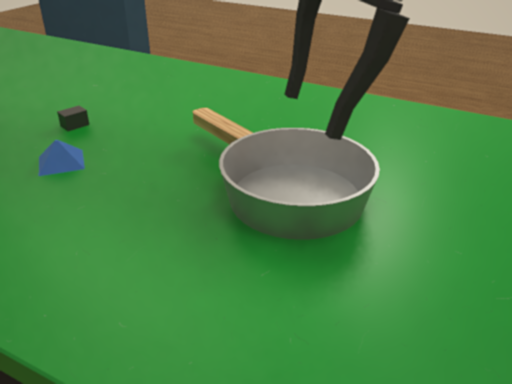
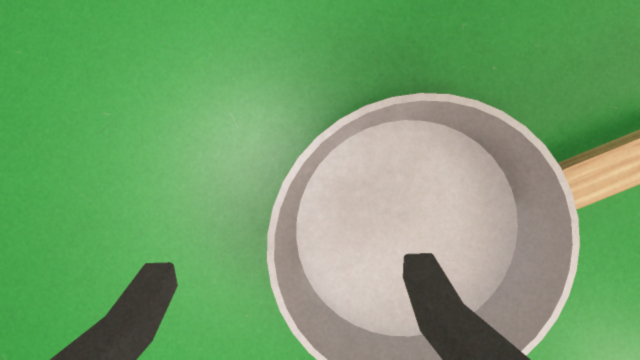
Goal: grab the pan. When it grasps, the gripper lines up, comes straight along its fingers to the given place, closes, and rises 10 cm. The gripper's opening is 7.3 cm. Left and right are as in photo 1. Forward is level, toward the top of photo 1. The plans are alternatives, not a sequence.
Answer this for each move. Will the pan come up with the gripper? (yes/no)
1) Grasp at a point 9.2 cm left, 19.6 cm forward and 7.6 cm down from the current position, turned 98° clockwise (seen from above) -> no
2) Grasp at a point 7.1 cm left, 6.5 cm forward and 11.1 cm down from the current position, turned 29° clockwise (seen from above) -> no
